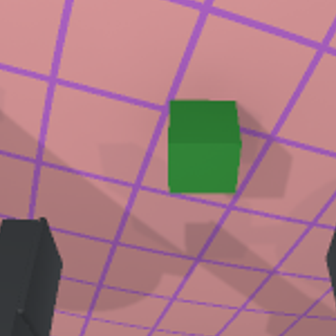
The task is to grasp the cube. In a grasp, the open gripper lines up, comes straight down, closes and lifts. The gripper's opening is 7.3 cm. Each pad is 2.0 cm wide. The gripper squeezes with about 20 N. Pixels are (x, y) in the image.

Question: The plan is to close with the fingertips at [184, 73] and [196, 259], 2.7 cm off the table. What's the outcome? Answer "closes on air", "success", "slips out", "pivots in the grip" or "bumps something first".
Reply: closes on air
